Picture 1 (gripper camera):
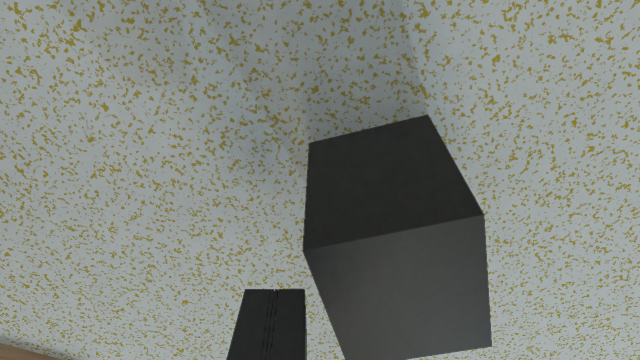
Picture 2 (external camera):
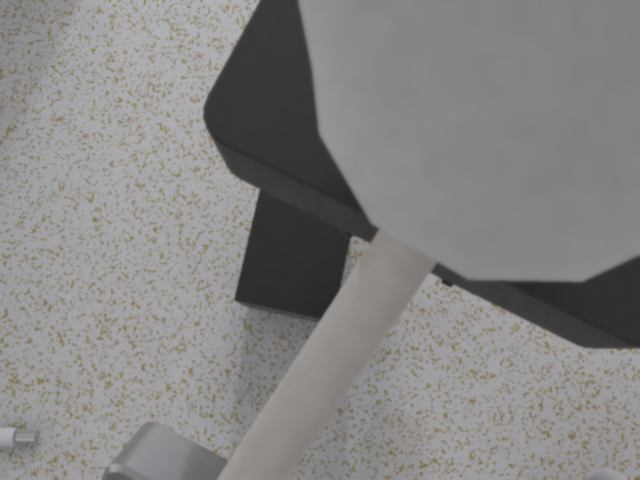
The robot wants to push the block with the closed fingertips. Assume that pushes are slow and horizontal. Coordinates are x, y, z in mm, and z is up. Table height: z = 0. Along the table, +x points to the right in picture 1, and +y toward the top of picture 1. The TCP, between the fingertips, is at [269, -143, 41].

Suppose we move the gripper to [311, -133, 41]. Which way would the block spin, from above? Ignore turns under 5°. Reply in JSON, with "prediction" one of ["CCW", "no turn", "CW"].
{"prediction": "CCW"}

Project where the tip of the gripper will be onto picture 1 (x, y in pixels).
[401, 291]

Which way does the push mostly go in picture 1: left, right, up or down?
right

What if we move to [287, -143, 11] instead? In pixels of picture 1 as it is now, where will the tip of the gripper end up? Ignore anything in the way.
[329, 252]

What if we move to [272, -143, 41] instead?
[285, 310]

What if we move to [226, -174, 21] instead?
[187, 321]
